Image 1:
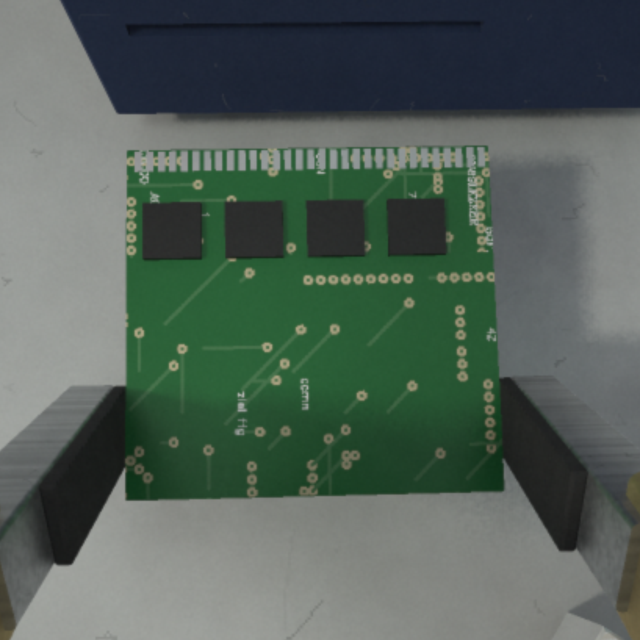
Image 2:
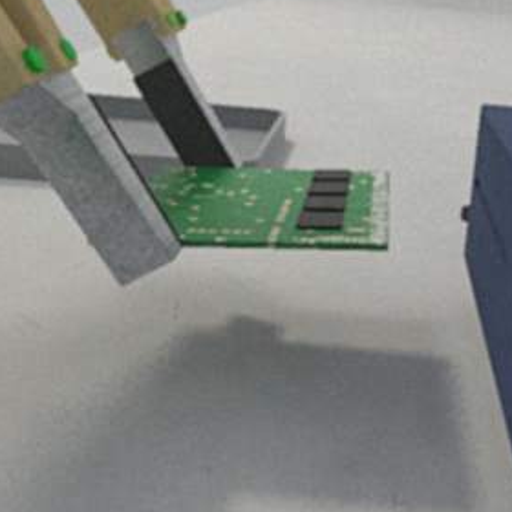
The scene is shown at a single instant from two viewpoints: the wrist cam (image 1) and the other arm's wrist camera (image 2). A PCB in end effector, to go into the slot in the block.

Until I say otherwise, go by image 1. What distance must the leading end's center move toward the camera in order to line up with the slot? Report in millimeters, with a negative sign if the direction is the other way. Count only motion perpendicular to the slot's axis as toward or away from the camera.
0
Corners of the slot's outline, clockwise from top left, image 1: (124, 24), (484, 20), (480, 32), (129, 36)
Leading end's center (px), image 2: (388, 205)
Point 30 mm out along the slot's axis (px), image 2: (362, 203)
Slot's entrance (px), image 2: (488, 213)
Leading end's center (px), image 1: (308, 149)
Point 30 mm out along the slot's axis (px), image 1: (309, 182)
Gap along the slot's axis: 24 mm
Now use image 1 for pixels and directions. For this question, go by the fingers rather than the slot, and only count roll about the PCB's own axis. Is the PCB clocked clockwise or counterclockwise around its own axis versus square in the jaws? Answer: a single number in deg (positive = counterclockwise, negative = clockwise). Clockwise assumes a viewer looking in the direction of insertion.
0
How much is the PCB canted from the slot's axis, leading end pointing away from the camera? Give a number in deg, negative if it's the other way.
-4
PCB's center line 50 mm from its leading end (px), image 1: (314, 432)
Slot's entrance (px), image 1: (306, 28)
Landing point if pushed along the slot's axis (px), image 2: (488, 213)
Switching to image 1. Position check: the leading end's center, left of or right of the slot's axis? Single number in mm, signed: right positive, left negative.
0
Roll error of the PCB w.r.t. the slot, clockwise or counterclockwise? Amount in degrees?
0 degrees
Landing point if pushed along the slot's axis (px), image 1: (305, 28)
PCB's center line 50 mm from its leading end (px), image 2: (176, 201)
